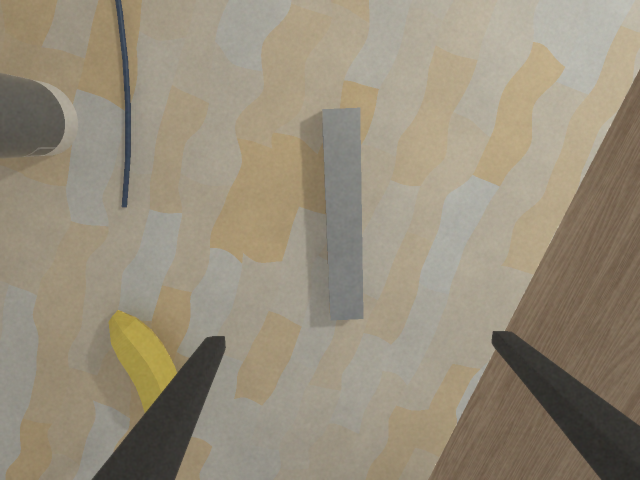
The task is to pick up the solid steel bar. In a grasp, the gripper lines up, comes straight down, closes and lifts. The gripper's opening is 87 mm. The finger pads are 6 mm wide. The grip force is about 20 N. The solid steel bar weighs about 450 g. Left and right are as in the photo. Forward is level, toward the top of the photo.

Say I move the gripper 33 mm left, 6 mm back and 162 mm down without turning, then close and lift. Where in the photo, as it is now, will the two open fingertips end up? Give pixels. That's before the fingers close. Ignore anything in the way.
(228, 238) and (347, 236)

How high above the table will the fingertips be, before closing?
10 mm

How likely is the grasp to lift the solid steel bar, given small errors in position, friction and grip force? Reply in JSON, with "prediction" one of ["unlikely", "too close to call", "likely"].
{"prediction": "unlikely"}
